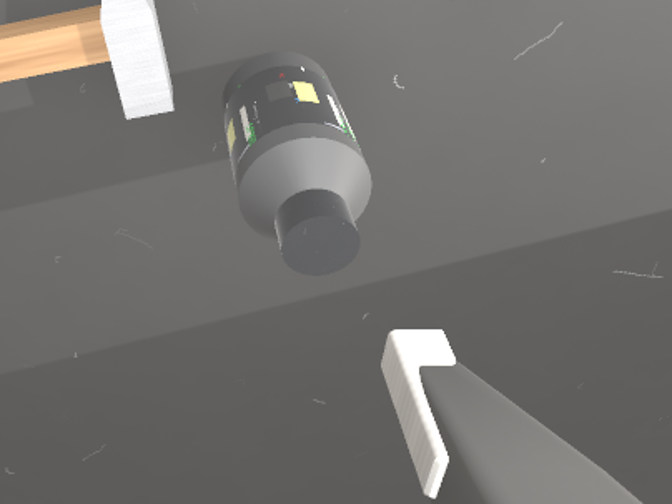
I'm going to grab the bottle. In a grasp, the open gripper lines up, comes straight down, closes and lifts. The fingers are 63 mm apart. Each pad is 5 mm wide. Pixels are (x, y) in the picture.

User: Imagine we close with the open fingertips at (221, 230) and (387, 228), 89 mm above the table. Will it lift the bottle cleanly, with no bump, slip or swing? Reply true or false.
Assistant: true
